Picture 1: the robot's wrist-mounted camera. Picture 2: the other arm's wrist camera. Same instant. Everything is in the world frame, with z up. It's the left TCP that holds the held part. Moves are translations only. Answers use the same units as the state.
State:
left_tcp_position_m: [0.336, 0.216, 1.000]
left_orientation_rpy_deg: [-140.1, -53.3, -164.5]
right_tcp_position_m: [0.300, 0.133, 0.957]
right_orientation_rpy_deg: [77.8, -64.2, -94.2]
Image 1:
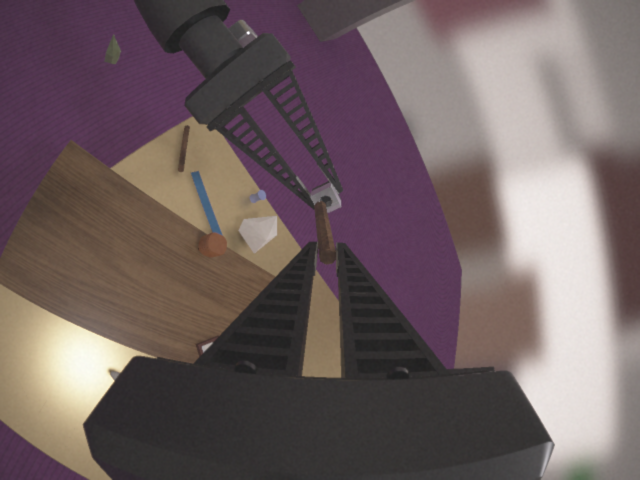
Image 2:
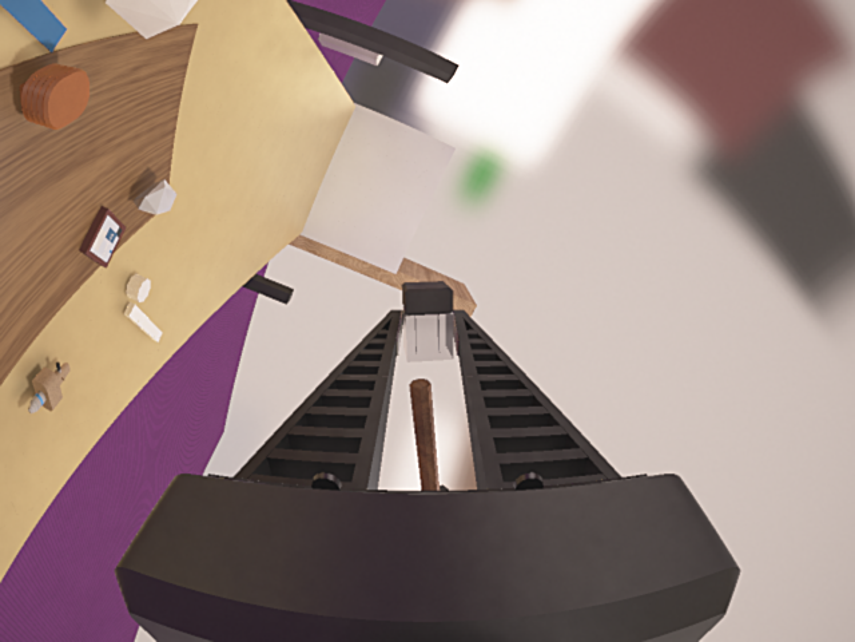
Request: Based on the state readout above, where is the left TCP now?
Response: [0.336, 0.216, 1.000]

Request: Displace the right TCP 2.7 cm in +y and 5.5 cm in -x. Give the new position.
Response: [0.245, 0.160, 0.957]
